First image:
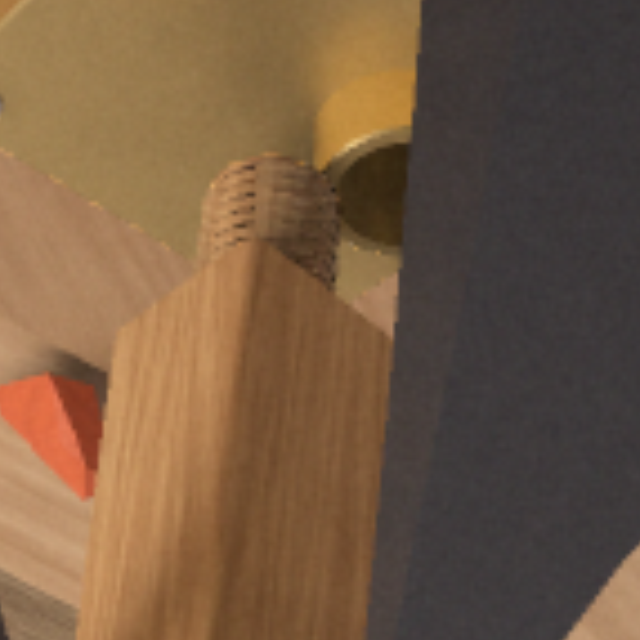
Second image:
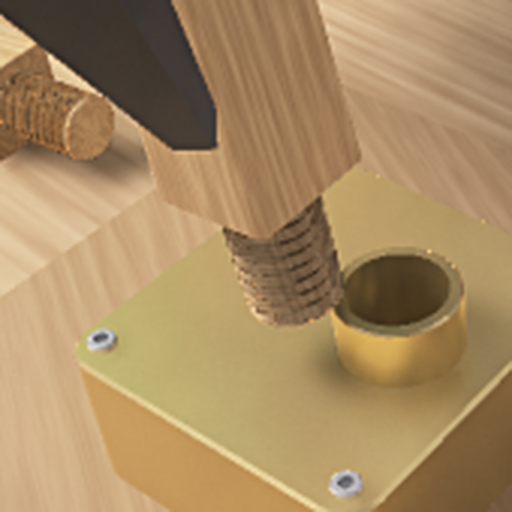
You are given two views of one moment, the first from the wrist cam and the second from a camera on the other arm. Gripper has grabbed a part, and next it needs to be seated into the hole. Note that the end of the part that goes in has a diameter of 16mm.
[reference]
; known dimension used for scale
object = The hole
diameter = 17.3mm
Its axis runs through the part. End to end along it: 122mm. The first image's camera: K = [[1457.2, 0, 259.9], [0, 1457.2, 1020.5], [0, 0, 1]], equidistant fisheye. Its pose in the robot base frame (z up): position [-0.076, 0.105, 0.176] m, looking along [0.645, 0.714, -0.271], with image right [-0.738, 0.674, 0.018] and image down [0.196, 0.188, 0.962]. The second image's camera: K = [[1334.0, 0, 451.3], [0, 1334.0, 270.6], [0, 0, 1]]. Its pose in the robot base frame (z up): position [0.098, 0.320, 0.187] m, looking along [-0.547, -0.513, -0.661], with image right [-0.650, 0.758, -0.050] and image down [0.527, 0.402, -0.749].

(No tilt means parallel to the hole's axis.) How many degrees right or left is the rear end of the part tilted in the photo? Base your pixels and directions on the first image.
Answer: 5° left.
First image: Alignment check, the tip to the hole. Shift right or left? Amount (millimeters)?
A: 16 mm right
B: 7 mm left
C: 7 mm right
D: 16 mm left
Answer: A
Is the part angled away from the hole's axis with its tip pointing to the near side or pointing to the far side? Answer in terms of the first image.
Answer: Far side
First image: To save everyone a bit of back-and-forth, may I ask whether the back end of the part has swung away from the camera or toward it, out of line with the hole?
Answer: Toward
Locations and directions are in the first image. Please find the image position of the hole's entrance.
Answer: (409, 196)
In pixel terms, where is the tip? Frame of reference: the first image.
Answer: (273, 202)
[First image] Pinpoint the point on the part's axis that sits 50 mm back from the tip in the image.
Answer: (235, 536)
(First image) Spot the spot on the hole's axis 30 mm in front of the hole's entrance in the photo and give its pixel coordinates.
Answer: (431, 383)
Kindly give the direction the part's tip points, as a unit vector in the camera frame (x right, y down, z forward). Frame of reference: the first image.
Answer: [0.08, -0.95, 0.30]
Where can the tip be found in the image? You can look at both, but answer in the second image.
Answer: (297, 295)
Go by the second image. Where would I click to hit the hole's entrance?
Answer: (396, 289)
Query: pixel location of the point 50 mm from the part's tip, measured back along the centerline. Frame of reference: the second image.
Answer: (213, 19)
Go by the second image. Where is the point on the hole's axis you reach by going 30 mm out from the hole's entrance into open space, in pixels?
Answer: (380, 135)
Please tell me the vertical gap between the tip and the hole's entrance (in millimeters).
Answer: 1 mm
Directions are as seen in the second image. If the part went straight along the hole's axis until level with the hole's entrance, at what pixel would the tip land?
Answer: (298, 301)
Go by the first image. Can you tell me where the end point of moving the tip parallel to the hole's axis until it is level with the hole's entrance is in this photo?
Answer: (273, 195)
